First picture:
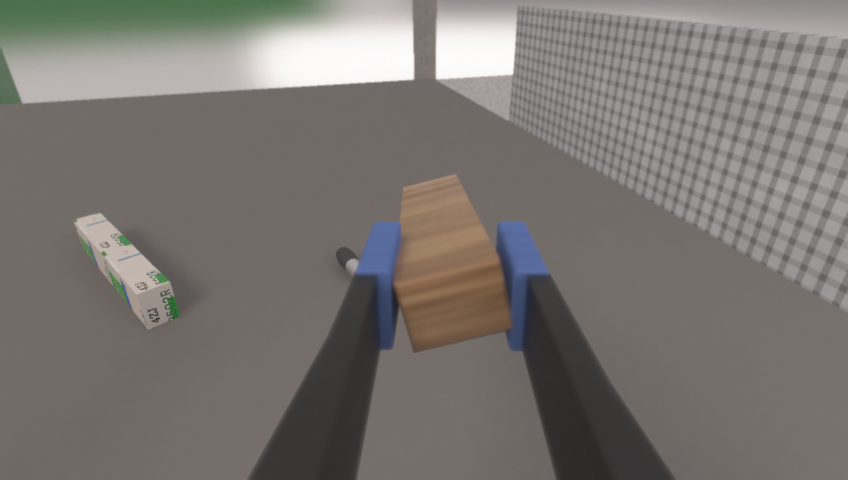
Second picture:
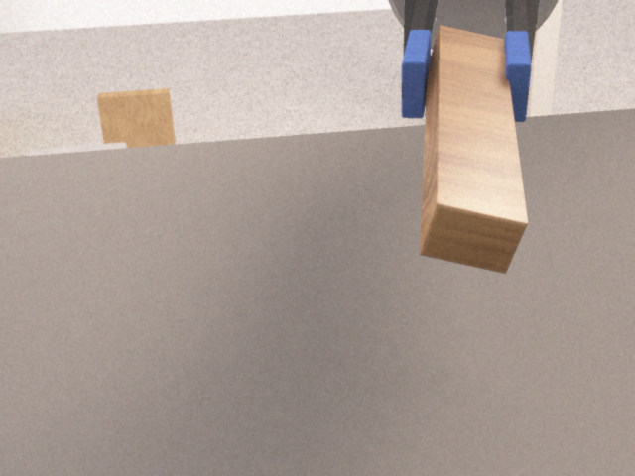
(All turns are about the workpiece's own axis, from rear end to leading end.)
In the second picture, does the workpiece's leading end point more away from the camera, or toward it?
toward
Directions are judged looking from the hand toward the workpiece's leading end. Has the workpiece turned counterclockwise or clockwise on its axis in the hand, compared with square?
counterclockwise
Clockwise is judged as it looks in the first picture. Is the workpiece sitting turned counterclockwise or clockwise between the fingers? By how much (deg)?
counterclockwise, 13.7°
